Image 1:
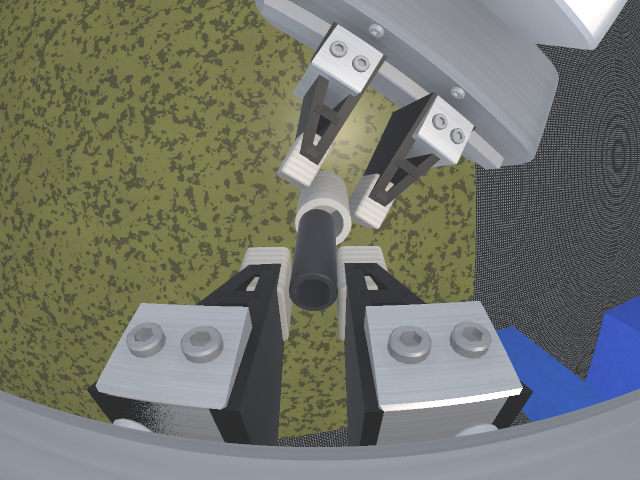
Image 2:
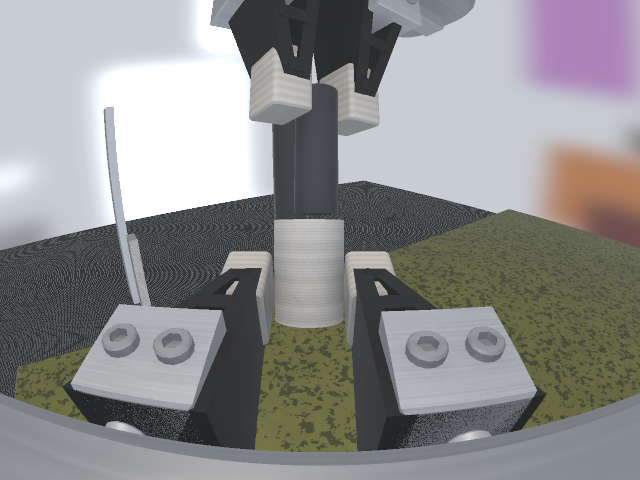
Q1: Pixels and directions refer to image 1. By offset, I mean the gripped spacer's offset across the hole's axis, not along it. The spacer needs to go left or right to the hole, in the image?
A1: Right

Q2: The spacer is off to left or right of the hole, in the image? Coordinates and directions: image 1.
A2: Left
